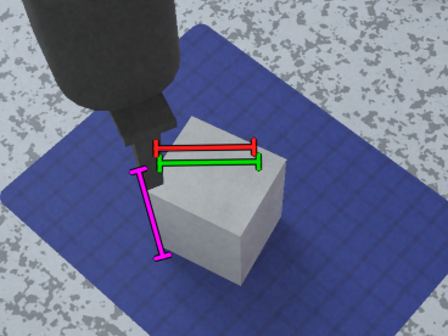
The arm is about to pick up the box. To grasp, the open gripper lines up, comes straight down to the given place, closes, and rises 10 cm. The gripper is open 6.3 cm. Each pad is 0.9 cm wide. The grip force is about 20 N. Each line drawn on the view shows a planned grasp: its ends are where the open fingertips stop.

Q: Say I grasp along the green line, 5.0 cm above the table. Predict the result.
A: A finger hits the box on the way in.
